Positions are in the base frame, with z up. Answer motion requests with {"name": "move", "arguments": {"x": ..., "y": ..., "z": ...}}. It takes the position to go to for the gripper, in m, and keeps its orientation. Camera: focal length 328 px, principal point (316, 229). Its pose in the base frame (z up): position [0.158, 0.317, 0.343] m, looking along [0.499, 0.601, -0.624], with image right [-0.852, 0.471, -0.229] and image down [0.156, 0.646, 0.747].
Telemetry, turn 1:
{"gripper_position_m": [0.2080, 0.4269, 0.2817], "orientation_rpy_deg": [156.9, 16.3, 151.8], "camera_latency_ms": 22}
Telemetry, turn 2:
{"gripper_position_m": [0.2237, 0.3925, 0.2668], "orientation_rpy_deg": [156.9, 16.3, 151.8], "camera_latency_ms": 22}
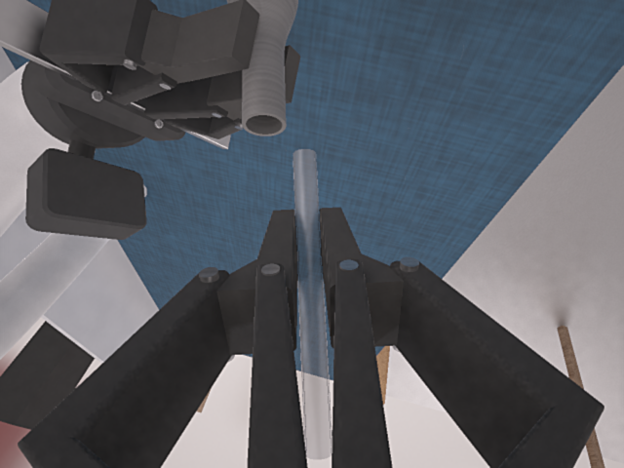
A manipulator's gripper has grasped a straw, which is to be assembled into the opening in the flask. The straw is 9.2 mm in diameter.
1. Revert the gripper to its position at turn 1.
{"name": "move", "arguments": {"x": 0.2080, "y": 0.4269, "z": 0.2817}}
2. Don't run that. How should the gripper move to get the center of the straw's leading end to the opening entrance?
{"name": "move", "arguments": {"x": 0.2318, "y": 0.3758, "z": 0.2668}}
